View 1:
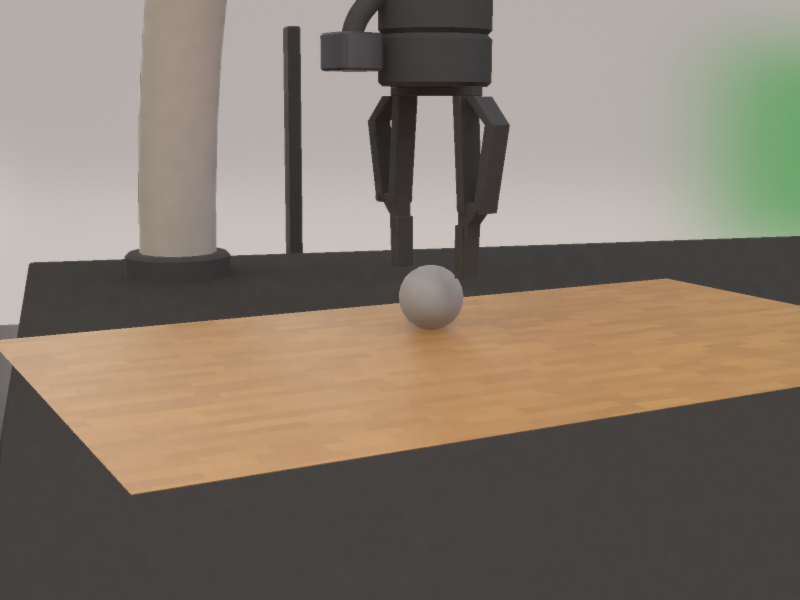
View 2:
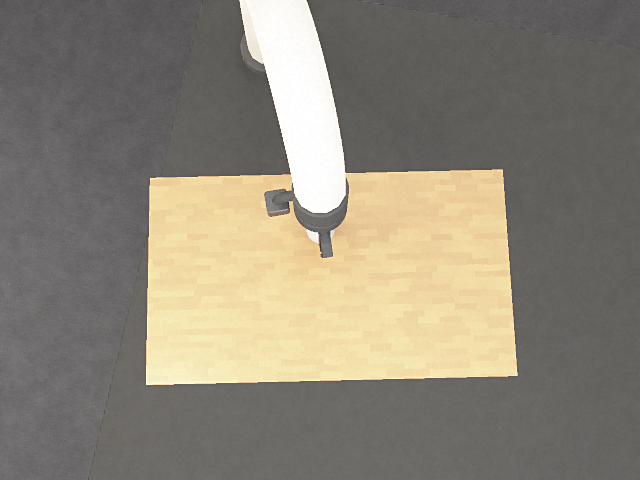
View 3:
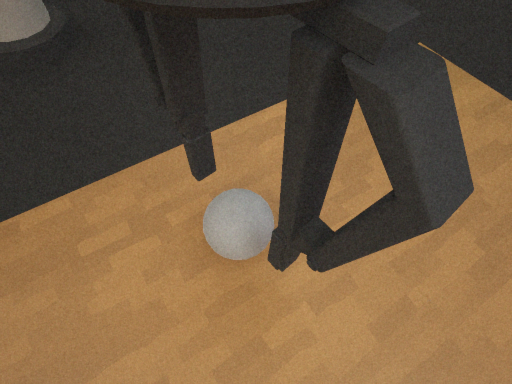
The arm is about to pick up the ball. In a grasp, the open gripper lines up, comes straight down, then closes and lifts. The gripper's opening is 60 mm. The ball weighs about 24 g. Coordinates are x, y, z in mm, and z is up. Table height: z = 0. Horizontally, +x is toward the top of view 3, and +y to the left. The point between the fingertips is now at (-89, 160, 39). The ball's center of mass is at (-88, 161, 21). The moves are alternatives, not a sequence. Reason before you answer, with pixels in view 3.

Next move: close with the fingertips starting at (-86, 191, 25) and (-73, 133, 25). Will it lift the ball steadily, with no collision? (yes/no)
Open fingertips: (187, 217) and (284, 199)
Their height above the table: 25 mm
Way in: clear.
The fingers overlap it by 18 mm from their tips.
Width at the pads: 40 mm
Once gripped, the pads press on it about 15° from head-on.
Weight: about 24 g
Center of mass: (238, 223), 9 mm horizontally from the middle of where it's gripped
The pads can hold that.
Answer: yes

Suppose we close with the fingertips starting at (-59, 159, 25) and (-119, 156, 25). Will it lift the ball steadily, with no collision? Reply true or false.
Open fingertips: (243, 180) and (246, 272)
Their height above the table: 25 mm
Way in: clear.
The fingers overlap it by 18 mm from their tips.
Width at the pads: 40 mm
Once gripped, the pads press on it about 10° from head-on.
Weight: about 24 g
Center of mass: (238, 223), 4 mm horizontally from the middle of where it's gripped
The pads can hold that.
Answer: true
